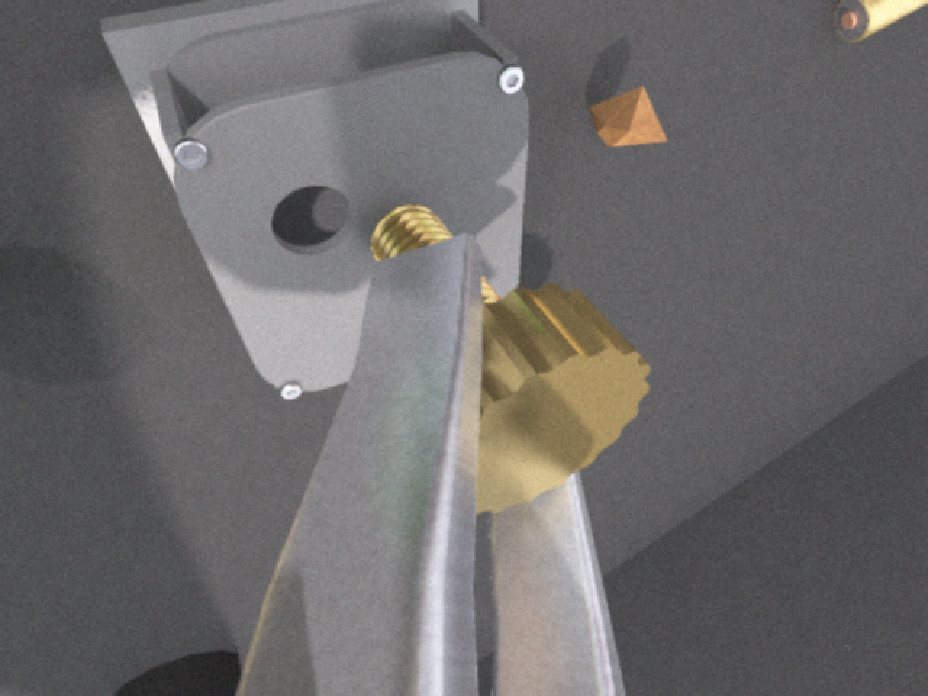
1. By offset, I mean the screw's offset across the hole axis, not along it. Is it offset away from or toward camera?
Away
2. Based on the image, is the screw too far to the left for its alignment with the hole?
No
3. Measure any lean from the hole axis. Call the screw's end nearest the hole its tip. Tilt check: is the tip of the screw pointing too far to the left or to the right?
left
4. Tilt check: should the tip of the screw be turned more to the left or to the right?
right
